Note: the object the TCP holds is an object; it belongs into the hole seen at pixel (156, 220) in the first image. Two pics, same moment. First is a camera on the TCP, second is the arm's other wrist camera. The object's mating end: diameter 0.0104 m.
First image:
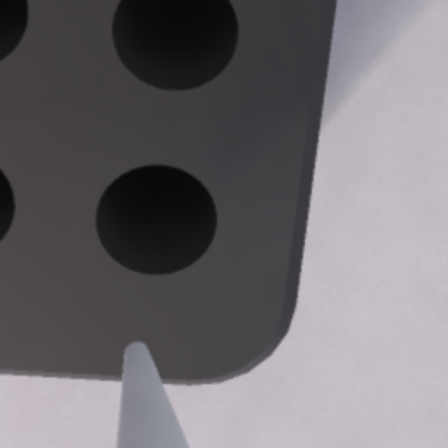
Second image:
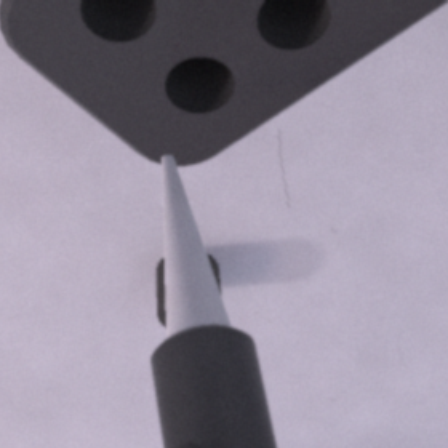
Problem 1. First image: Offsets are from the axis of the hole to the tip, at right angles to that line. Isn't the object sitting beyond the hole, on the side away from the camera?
Yes

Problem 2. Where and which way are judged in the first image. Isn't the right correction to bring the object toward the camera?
Yes

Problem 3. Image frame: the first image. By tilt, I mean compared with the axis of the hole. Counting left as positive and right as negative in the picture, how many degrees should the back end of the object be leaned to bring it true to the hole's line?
9°

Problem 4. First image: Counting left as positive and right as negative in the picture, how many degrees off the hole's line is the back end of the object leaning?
-9°

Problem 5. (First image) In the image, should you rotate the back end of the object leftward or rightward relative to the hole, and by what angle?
Leftward, 9°
